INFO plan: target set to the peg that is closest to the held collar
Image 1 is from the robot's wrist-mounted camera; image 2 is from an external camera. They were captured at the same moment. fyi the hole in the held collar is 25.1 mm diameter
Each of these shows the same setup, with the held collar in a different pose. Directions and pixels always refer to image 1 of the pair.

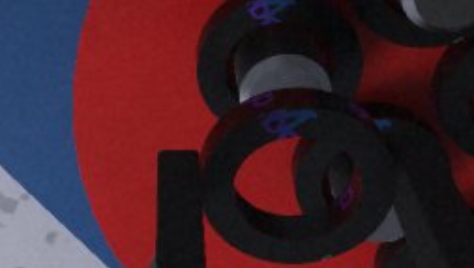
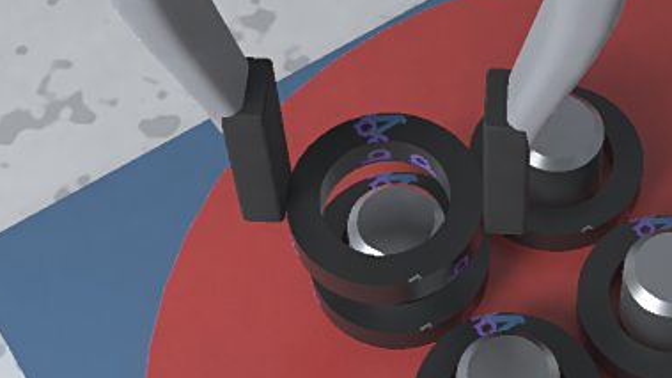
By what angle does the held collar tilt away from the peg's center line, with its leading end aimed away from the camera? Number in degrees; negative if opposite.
0
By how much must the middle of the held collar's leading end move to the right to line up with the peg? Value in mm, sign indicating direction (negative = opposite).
+2.1
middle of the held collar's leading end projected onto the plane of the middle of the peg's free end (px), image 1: [283, 127]
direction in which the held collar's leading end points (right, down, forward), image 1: [0.07, -0.47, 0.88]
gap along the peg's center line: 14.8 mm

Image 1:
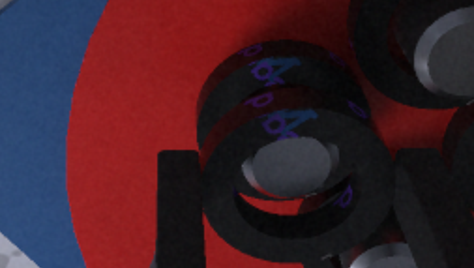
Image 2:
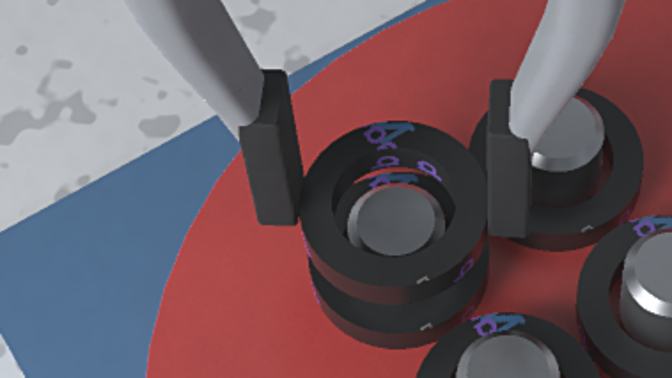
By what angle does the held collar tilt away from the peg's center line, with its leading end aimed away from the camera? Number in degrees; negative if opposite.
0
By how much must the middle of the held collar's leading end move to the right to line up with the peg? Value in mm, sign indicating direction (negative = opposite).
0.0
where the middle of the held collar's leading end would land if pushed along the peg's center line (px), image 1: [291, 166]
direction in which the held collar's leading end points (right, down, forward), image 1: [0.05, -0.47, 0.88]
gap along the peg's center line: 0.2 mm

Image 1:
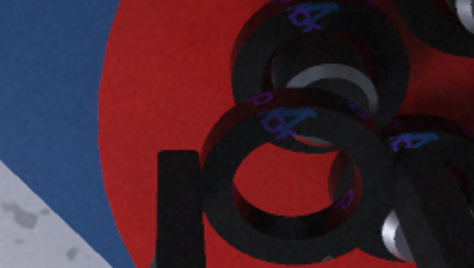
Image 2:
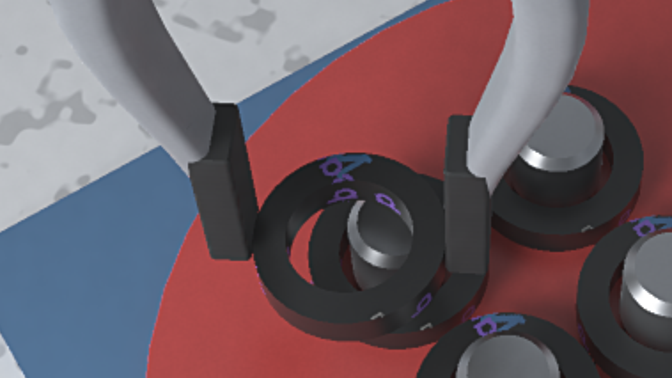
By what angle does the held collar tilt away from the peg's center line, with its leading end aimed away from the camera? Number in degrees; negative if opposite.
+1
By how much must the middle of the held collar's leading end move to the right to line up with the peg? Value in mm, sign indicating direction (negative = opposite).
+10.0
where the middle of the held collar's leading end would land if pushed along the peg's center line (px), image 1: [289, 154]
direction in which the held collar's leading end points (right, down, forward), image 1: [0.09, -0.45, 0.89]
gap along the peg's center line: 4.5 mm
